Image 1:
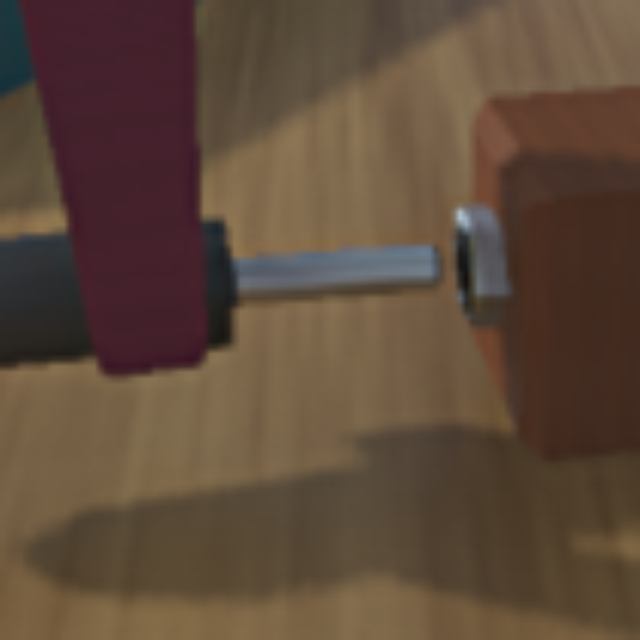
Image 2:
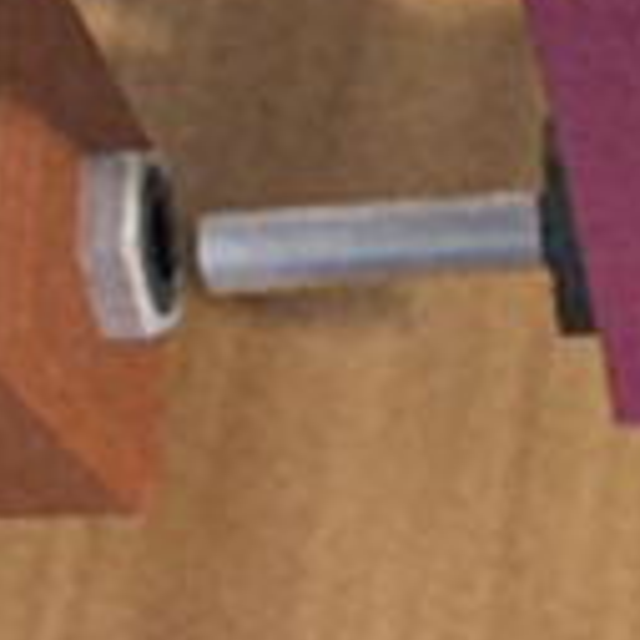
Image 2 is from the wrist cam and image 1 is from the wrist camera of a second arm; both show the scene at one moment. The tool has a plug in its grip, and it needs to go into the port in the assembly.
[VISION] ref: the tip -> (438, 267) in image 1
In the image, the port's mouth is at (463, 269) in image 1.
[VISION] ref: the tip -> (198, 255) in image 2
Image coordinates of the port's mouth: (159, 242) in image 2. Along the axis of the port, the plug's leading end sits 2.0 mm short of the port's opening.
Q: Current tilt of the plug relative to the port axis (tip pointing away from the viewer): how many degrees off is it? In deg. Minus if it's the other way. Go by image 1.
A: 2.3
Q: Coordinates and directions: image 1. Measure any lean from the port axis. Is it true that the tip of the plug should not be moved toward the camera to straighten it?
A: No
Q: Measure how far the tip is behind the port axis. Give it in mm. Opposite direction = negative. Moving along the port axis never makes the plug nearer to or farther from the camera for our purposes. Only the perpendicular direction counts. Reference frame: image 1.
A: 0.7
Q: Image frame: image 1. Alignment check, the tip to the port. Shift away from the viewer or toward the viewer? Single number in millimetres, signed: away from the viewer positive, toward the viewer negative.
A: -0.7
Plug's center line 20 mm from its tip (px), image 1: (203, 285)
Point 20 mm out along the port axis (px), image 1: (228, 295)
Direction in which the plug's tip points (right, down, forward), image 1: [0.98, -0.10, 0.17]
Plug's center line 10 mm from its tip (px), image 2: (394, 241)
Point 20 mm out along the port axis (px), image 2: (555, 229)
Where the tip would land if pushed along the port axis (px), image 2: (159, 256)
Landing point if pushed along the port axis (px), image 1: (461, 265)
